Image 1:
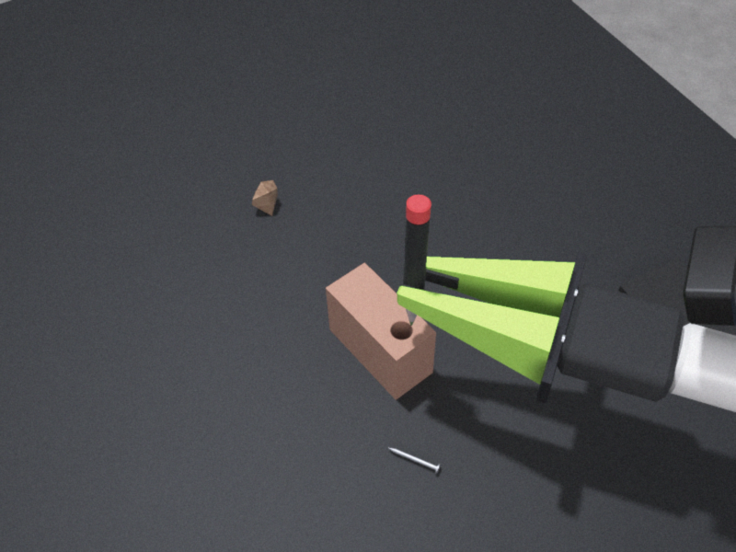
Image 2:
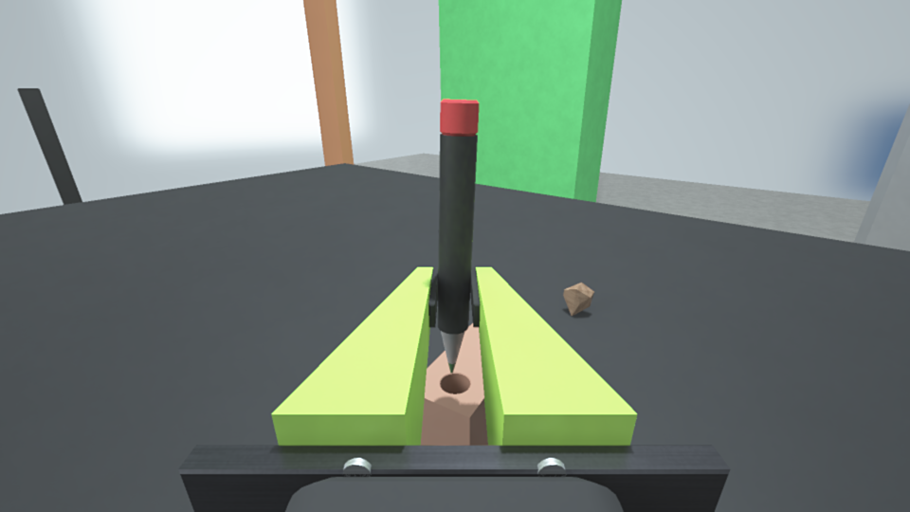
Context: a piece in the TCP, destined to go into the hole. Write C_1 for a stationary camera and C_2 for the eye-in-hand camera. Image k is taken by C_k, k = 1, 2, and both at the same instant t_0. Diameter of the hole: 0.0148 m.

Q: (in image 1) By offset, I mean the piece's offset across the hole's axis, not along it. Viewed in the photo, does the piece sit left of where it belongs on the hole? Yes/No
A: No
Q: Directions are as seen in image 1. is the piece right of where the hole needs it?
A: yes
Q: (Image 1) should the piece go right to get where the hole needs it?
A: no
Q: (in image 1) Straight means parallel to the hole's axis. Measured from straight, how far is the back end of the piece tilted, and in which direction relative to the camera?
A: 2°, away from the camera
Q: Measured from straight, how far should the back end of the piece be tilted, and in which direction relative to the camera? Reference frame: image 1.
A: 2°, toward the camera
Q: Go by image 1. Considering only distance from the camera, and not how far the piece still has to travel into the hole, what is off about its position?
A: It is too close to the camera
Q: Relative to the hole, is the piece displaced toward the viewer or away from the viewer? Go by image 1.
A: Toward the viewer
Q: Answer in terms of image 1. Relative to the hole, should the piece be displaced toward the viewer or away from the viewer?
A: Away from the viewer
